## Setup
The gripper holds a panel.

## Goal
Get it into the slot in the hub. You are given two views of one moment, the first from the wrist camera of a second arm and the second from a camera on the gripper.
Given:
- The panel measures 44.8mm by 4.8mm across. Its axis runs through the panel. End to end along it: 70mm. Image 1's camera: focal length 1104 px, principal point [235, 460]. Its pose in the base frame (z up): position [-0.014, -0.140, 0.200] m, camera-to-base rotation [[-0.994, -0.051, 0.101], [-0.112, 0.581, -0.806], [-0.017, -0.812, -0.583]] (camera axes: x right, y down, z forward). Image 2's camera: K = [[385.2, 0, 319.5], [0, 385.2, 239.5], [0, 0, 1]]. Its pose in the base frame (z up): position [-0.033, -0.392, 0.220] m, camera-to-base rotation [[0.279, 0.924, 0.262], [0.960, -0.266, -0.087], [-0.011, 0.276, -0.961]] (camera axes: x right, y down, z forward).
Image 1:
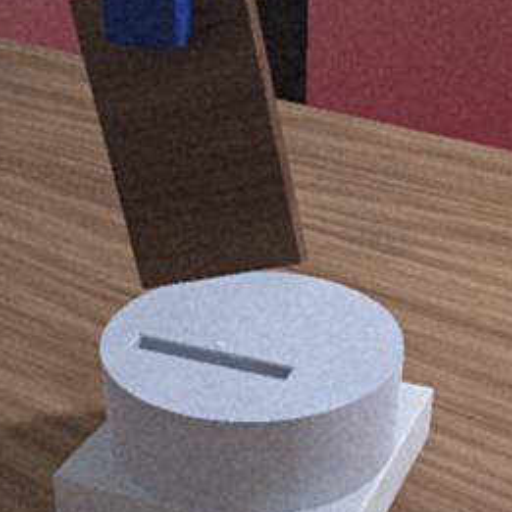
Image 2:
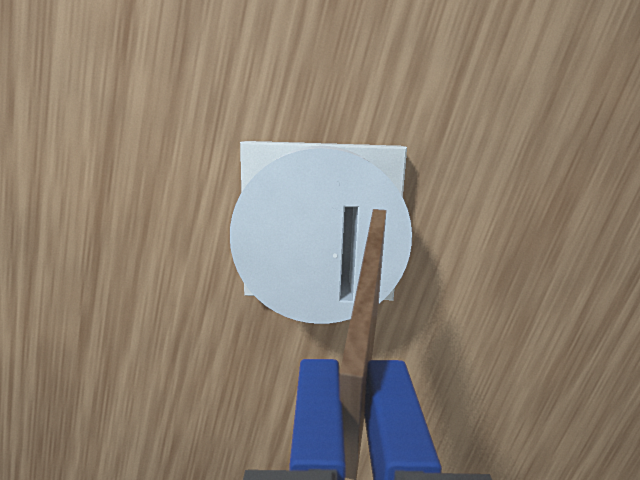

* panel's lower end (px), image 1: [223, 275]
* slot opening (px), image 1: [209, 356]
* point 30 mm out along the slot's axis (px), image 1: [206, 254]
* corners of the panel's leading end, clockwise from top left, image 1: [142, 290], [151, 285], [308, 259], [301, 264]
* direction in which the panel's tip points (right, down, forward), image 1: [0.22, 0.93, 0.29]
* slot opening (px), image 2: [348, 255]
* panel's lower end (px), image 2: [376, 259]
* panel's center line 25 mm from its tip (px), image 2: [369, 303]
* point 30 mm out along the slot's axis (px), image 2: [353, 280]
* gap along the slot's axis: 29.5 mm
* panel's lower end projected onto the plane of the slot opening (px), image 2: [367, 238]
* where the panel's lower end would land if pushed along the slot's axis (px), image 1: [225, 377]
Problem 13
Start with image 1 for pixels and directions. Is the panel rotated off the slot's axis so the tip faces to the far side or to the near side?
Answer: near side
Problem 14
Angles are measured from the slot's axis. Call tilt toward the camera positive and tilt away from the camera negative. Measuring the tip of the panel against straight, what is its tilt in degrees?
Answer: +18°
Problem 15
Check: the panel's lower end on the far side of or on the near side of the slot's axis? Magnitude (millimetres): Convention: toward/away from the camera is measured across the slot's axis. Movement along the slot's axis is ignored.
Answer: near side, 11.3 mm
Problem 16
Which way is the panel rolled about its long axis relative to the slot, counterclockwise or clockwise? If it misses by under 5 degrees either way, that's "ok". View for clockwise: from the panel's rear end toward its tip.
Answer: ok
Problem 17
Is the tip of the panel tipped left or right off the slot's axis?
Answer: right
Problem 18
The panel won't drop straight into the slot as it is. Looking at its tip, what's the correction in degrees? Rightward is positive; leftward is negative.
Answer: -12°
